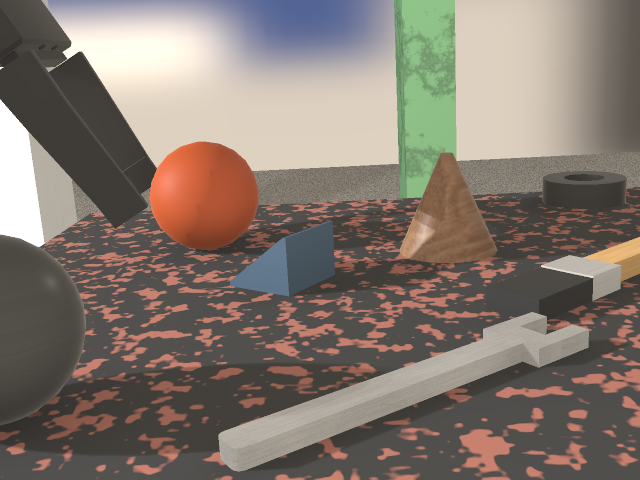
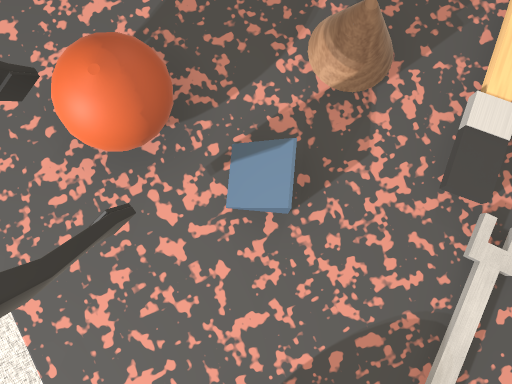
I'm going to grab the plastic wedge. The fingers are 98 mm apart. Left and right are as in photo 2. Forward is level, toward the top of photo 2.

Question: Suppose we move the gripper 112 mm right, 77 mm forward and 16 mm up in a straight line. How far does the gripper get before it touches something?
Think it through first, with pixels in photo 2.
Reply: Path of the gripper's tip: (73, 150) to (254, 19)
Height above the table: 40 mm to 56 mm
After 15 mm, a finger hits the ball at (58, 62).
Answer: About 15 mm
